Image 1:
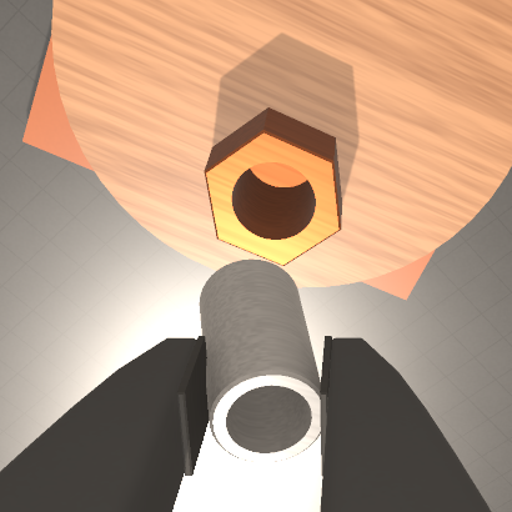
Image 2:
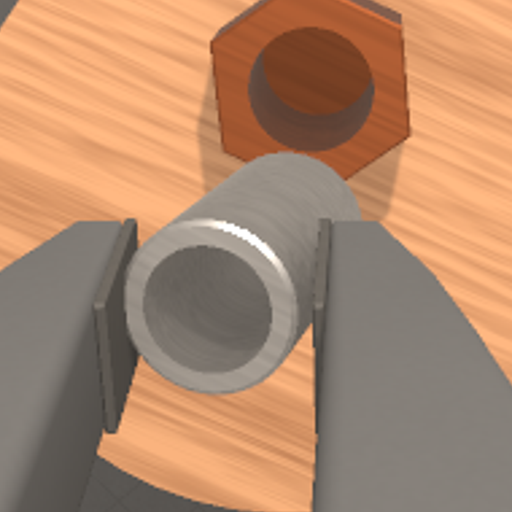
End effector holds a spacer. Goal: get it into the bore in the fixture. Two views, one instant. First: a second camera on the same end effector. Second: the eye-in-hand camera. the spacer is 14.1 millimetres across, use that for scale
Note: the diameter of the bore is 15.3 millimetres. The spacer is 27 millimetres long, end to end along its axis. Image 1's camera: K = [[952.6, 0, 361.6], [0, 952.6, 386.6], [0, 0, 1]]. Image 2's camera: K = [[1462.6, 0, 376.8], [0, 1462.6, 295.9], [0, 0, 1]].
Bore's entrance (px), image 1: (273, 202)
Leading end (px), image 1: (249, 303)
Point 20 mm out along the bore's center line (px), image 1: (264, 253)
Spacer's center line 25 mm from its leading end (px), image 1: (267, 411)
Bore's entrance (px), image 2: (311, 90)
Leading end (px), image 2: (289, 226)
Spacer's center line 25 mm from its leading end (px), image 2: (213, 303)
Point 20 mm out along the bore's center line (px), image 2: (303, 123)
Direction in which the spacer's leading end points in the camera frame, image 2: [0.18, -0.29, 0.94]
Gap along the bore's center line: 44 mm
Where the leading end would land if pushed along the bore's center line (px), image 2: (309, 130)
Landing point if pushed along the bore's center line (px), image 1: (273, 176)
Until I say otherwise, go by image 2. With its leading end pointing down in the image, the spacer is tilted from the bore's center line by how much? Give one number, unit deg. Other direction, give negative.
1
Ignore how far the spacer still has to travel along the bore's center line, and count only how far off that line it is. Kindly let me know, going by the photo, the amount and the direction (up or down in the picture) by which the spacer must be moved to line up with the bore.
Up, 5 mm
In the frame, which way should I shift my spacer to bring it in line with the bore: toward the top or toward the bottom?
top
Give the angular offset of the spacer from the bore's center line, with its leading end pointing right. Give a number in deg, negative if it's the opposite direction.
10
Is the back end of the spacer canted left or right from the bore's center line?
Left
